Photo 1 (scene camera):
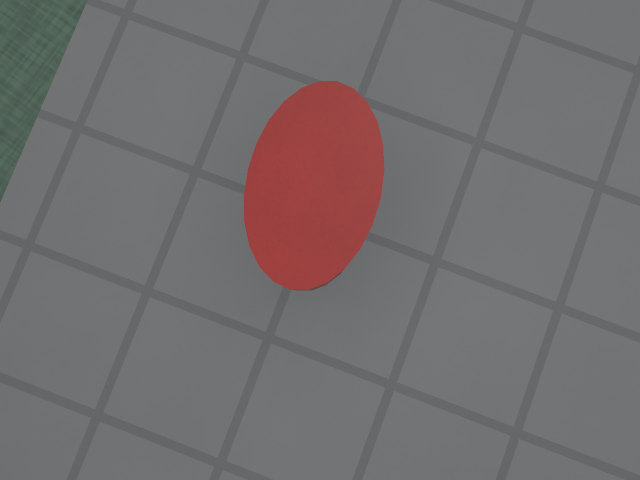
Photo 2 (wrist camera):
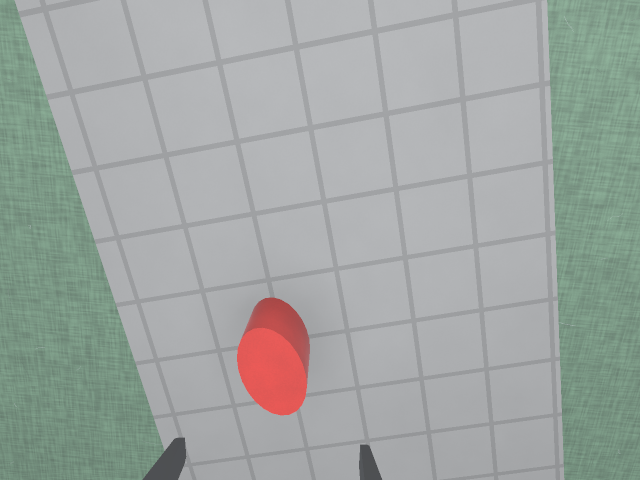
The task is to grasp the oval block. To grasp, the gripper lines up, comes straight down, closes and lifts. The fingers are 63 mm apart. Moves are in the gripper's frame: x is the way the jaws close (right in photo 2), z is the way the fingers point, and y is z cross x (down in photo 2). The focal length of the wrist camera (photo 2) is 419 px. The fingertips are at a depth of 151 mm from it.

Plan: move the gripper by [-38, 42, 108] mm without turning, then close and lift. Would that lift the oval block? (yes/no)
no

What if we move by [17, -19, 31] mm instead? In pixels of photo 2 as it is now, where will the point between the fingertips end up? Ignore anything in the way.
[322, 359]

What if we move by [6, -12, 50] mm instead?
[298, 350]

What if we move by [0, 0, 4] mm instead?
[273, 442]

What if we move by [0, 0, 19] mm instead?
[277, 416]

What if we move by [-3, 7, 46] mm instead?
[278, 389]
